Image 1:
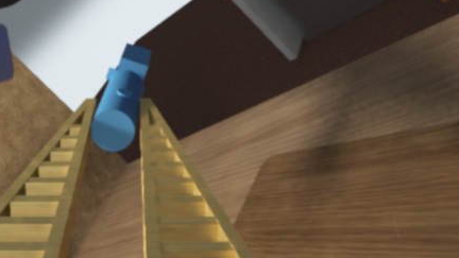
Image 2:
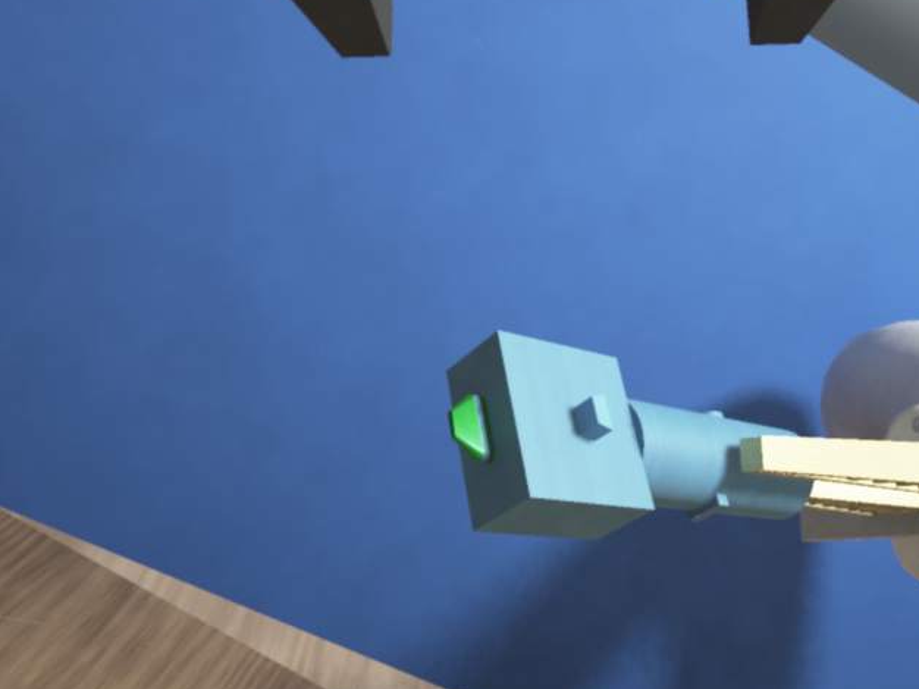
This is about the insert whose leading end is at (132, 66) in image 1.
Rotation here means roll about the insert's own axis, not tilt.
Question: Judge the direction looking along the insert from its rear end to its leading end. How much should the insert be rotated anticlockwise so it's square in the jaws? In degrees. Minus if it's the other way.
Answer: 18
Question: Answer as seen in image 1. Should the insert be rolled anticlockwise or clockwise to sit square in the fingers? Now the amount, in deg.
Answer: 18° anticlockwise
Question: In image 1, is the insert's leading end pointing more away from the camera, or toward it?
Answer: away
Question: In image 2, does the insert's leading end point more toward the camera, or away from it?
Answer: toward
